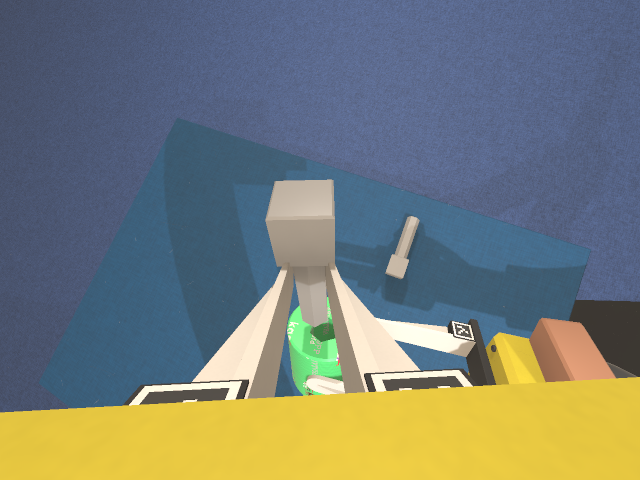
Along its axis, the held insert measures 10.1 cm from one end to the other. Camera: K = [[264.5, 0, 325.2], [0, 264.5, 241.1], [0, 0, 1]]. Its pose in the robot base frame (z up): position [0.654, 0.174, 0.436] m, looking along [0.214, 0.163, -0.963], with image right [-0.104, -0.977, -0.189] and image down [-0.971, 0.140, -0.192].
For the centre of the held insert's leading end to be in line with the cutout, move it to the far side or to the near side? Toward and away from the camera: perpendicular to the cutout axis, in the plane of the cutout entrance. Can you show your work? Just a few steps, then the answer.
Tip at (315, 315), cutout at (324, 328)
Gap along the axis ≈ 13.3 mm
Pushed straight in, it lands at (315, 327)
Its miss has a component of 1.8 px to the far side
Scale that way ≈ 1.15 px/mm
Offset = 1.8 / 1.15 = 1.6 mm
Final answer: Near side
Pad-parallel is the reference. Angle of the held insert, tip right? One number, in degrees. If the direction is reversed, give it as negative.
3
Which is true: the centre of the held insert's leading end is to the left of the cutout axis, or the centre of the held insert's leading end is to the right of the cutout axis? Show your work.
Tip at (315, 315), cutout at (324, 328)
Gap along the axis ≈ 13.3 mm
Pushed straight in, it lands at (315, 327)
Its miss has a component of 9.2 px left
Scale that way ≈ 1.37 px/mm
Offset = 9.2 / 1.37 = 6.7 mm
Final answer: Left
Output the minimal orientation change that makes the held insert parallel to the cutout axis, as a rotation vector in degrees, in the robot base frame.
[3, 11, 1]
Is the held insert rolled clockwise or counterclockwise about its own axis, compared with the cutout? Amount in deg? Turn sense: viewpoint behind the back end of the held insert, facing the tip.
Counterclockwise, 13°
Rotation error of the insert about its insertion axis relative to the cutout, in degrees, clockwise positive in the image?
-13
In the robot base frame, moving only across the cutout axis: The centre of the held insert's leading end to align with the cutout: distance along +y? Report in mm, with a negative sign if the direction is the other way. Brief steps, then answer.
Move right ≈ 6.7 mm, along [-0.09, -0.97, -0.21]
Move to the far side ≈ -1.6 mm, along [0.73, 0.08, -0.68]
y: 6.7 × -0.97 + -1.6 × 0.08 = -6.6 mm
Final answer: -6.6
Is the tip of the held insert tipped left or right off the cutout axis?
Right
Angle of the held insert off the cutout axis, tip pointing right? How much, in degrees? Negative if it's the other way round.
2
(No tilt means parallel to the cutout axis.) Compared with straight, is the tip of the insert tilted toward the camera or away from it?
The tip is tilted 11° away from the camera.
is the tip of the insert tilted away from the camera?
yes
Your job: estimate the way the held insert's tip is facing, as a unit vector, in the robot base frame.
[-0.53, 0.19, -0.83]
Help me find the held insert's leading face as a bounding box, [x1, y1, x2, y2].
[304, 305, 325, 325]
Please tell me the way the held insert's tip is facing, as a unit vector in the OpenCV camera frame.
[0.03, 0.70, 0.72]
